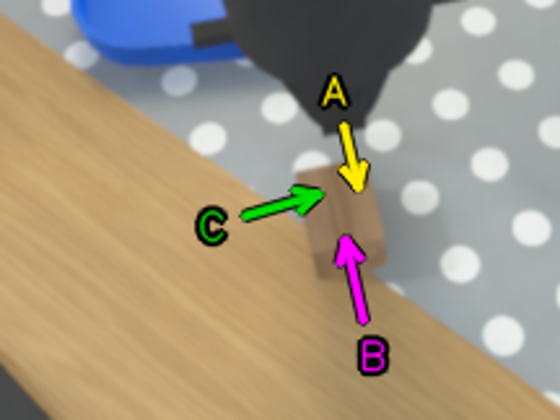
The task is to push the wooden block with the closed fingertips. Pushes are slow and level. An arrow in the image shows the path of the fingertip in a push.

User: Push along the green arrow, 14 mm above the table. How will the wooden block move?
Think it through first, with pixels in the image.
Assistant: The push goes from (245, 216) to (317, 194).
In the image, it goes mostly right.
The center of mass is at (341, 219).
The push's line passes above the center of mass.
Pushing right, above the center of mass, turns it clockwise.
Answer: It slides, and turns clockwise by about 40° (seen from above).
